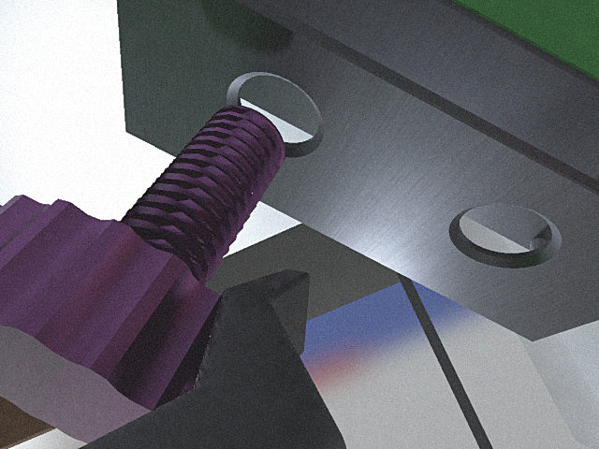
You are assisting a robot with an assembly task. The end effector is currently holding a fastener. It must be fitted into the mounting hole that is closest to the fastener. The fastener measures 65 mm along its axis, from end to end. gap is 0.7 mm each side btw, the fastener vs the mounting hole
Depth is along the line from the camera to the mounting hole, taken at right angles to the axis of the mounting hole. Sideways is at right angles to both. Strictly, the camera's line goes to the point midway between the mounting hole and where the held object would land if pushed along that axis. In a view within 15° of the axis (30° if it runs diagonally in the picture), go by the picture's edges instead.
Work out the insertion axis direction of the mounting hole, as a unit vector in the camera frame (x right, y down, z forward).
[0.36, -0.76, 0.53]
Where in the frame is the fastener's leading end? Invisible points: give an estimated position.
[248, 140]
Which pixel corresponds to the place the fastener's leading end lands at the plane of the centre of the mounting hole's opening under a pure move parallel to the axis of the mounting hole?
[261, 120]
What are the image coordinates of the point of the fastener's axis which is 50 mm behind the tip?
[120, 311]
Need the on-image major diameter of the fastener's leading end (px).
78 px
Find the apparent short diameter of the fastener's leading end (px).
55 px
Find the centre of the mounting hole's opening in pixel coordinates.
[274, 118]
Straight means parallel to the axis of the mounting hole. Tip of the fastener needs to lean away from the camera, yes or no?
No
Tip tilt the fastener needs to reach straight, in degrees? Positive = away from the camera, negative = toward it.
-7.6°
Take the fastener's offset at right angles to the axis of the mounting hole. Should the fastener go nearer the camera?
Yes
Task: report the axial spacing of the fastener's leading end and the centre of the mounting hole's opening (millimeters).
7.6 mm
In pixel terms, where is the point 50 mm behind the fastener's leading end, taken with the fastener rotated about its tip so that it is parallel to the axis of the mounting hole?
[127, 328]
